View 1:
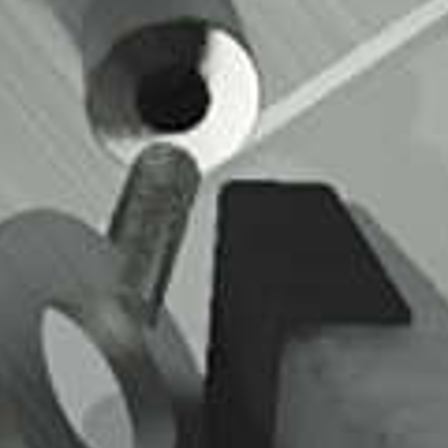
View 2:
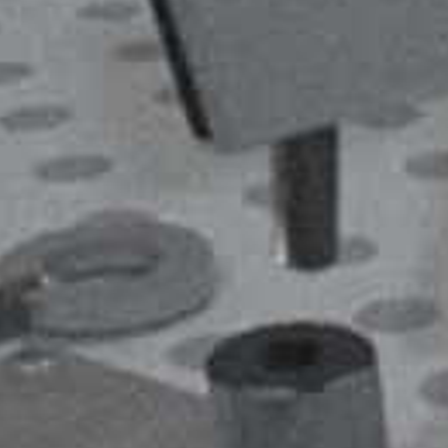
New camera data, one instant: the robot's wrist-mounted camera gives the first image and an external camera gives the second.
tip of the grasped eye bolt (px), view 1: (167, 170)
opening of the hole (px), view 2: (290, 354)
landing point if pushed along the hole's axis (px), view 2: (319, 355)
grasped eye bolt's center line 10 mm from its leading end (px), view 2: (305, 160)
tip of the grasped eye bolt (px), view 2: (305, 256)
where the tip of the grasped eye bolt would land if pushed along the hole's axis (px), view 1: (159, 125)
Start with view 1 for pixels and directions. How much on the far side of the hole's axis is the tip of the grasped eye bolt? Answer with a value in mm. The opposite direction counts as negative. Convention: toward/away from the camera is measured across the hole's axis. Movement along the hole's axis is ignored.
2
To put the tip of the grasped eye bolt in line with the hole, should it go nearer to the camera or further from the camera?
nearer
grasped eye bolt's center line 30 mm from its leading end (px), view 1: (91, 385)
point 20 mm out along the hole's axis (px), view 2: (259, 144)
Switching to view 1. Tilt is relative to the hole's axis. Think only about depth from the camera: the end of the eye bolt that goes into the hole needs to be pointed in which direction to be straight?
Away from the camera
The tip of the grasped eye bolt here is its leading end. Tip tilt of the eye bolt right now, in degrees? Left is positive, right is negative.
-14.6°
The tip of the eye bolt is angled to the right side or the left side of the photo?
It is angled to the right side.
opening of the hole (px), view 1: (173, 99)
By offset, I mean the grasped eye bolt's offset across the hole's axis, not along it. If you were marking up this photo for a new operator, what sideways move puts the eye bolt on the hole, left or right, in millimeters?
Right, 2 mm
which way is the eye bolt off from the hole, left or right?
left
